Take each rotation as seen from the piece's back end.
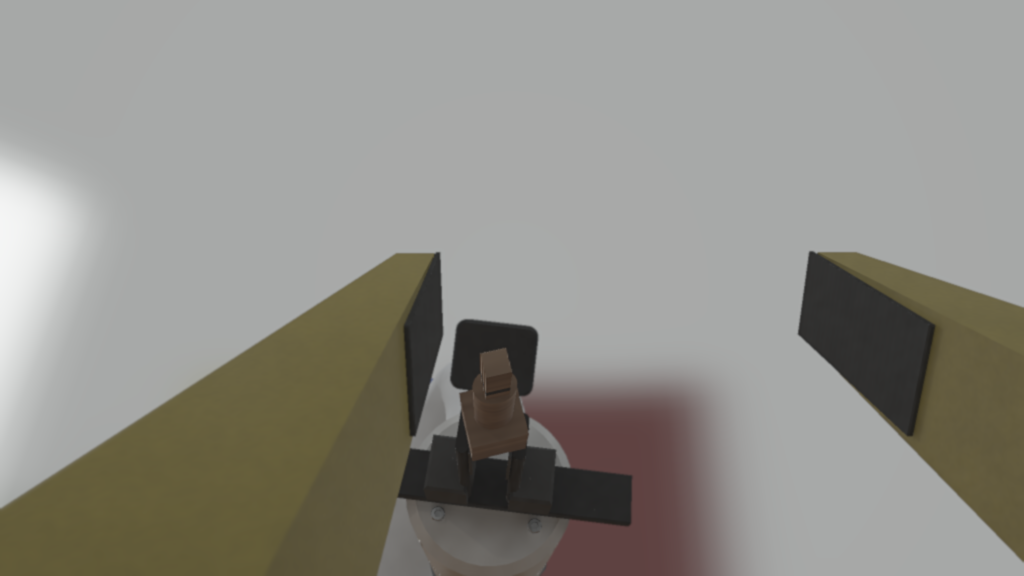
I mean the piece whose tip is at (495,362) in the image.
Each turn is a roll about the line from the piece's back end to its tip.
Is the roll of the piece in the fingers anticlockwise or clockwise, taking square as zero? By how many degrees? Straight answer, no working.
21° clockwise
